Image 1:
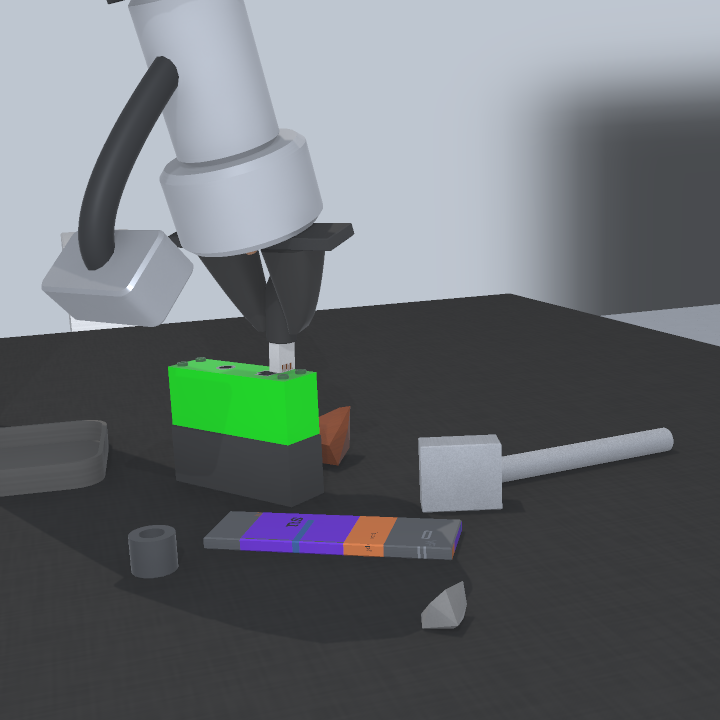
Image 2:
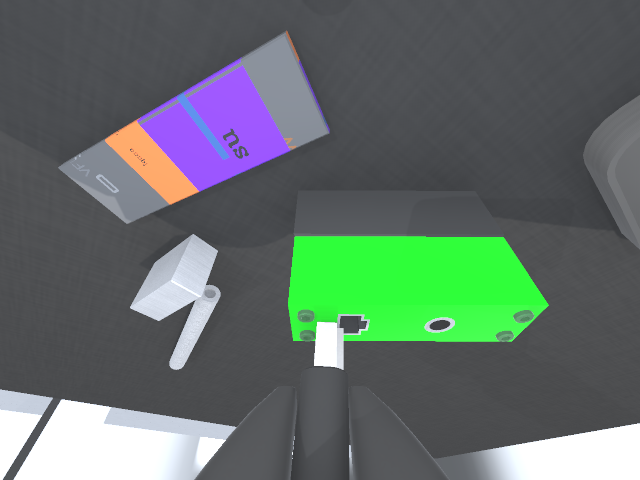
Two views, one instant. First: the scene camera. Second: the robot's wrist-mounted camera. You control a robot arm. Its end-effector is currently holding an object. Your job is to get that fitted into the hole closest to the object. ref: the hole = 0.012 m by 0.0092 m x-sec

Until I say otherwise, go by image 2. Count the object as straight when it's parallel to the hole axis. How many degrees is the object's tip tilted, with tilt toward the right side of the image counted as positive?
3°
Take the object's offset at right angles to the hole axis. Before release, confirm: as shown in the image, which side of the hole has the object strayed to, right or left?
Left
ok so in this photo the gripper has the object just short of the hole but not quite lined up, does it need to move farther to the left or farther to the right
farther to the right
